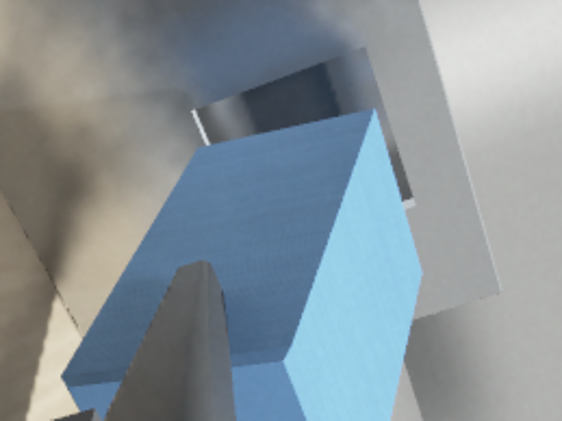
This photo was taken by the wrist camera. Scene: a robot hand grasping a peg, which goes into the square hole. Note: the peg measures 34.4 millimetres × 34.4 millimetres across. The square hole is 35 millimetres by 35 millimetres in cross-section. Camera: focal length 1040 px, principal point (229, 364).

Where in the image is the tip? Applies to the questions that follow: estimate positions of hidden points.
(312, 207)

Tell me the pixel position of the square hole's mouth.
(306, 159)

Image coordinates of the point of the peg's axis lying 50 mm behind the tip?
(248, 372)

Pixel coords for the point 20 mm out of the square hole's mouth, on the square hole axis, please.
(311, 204)

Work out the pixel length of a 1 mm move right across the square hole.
5.1

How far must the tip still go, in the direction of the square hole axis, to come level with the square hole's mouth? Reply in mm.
14.2 mm

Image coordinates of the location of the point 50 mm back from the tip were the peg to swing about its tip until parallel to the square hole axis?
(329, 356)

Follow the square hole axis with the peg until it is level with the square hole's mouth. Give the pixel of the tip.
(308, 175)

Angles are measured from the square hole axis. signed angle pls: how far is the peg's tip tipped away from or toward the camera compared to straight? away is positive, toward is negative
-3°

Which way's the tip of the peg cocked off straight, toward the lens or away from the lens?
Toward

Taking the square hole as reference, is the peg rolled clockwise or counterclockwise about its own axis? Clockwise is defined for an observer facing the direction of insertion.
clockwise

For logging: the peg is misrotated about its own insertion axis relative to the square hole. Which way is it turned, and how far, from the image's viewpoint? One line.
clockwise 2 degrees

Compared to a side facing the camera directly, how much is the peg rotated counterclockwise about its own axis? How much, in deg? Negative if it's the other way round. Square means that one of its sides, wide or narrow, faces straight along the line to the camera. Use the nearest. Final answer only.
36

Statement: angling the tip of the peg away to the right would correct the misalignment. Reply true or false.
false

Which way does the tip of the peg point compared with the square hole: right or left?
Right

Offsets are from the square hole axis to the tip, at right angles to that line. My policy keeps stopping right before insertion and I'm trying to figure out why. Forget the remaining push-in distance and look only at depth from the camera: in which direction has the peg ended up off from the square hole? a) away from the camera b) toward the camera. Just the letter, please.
a

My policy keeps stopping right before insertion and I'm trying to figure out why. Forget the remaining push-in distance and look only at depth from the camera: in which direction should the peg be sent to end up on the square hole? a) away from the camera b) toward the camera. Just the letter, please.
b
